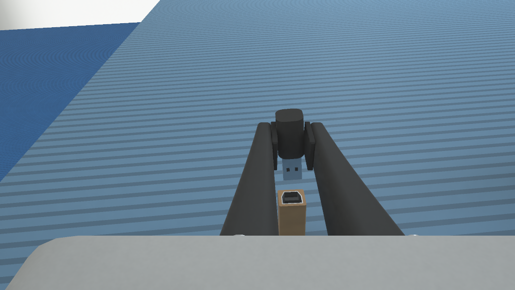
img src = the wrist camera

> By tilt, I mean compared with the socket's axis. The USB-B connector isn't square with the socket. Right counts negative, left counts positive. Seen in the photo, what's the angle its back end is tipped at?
3°
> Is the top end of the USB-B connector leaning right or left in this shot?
Left.
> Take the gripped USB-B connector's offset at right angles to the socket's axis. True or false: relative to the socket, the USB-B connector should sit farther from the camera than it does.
True
